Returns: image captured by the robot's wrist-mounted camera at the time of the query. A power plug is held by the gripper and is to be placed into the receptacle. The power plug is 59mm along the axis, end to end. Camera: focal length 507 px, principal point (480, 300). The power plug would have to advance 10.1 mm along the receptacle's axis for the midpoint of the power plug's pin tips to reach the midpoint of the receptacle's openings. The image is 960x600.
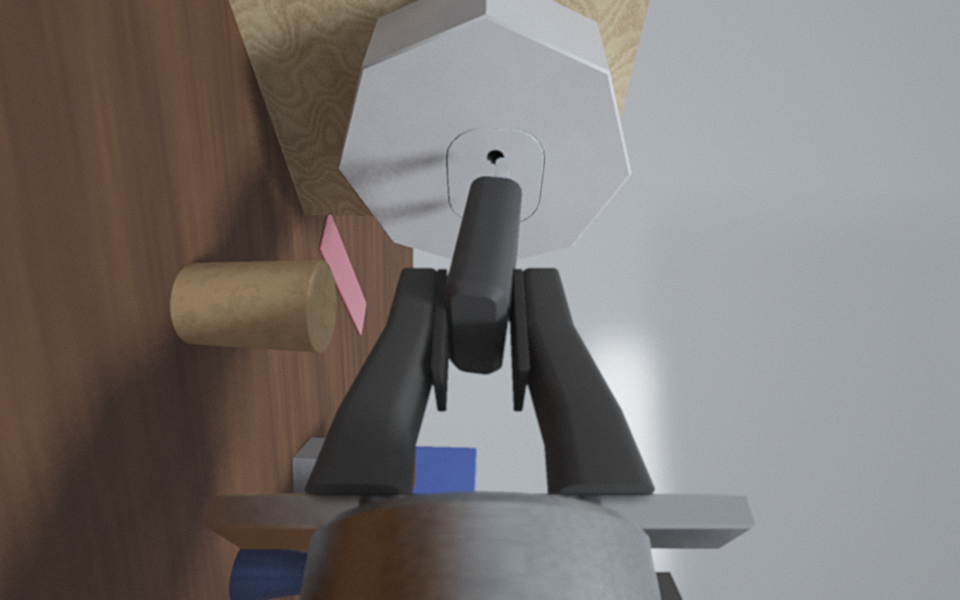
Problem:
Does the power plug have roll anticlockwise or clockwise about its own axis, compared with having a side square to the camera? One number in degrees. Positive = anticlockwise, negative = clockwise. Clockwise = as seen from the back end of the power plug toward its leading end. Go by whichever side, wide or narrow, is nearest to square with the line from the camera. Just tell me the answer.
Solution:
+6

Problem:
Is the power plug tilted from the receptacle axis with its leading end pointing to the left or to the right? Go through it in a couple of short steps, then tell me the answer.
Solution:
Leading end at (502, 188)
50 mm back along its center line: (479, 311)
If it were straight, that would be at (502, 315)
The difference has a component of 22.9 px to the left
At about 3.93 px/mm, that's 22.9 / 3.93 = 5.8 mm
Its back end leans asin(5.8 / 50) = 7° that way, so its leading end points to the right
=> right

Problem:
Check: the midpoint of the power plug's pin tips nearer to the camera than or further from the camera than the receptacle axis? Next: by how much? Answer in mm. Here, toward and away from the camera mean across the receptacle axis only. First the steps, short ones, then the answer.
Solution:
Leading end at (502, 188), receptacle at (494, 180)
Gap along the axis ≈ 10.1 mm
Pushed straight in, it lands at (502, 168)
Its miss has a component of 12.4 px nearer to the camera
Scale that way ≈ 2.45 px/mm
Offset = 12.4 / 2.45 = 5.1 mm
=> nearer, 5.1 mm

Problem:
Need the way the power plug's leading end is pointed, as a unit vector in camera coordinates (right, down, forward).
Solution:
[0.14, -0.76, 0.63]
